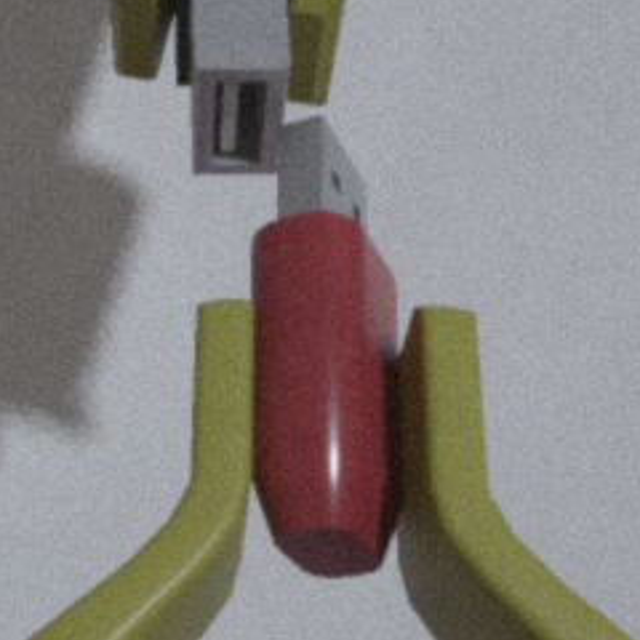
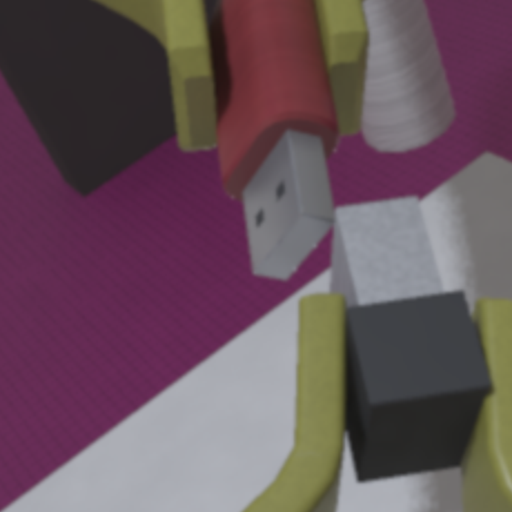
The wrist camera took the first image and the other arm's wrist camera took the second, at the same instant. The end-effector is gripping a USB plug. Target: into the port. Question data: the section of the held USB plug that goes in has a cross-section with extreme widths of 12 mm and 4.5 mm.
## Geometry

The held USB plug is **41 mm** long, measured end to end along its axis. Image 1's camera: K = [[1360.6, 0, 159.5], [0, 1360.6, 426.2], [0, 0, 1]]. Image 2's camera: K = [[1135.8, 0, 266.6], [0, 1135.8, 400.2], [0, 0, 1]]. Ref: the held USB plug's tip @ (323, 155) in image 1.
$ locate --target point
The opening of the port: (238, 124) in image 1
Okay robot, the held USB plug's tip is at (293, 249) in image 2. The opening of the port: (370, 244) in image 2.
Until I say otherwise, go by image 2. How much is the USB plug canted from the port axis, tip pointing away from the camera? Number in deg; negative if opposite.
-1

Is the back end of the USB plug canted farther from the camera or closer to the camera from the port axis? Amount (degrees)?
1 degree farther

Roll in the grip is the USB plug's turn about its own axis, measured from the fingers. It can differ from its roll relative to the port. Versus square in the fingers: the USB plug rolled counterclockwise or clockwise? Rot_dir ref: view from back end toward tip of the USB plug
counterclockwise

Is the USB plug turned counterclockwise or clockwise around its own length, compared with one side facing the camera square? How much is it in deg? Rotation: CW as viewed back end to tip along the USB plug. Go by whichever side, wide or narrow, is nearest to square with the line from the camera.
33 degrees counterclockwise

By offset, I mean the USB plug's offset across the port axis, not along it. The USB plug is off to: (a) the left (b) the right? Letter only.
a

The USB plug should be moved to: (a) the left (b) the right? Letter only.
b

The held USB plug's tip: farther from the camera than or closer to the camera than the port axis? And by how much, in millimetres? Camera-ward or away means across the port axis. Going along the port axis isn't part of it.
1 mm farther

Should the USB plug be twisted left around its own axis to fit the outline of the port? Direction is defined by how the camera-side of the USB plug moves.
yes

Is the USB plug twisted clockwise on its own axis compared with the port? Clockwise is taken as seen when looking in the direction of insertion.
no

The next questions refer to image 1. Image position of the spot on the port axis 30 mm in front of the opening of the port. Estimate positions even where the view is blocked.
(251, 401)

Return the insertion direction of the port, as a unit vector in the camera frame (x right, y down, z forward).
[-0.01, -0.89, 0.46]

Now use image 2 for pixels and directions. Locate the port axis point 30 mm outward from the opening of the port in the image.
(318, 42)

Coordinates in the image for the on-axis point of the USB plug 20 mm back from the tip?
(272, 112)

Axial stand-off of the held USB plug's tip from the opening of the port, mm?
2 mm

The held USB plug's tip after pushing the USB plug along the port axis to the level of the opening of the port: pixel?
(297, 265)

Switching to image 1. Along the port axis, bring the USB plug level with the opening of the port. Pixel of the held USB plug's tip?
(321, 137)
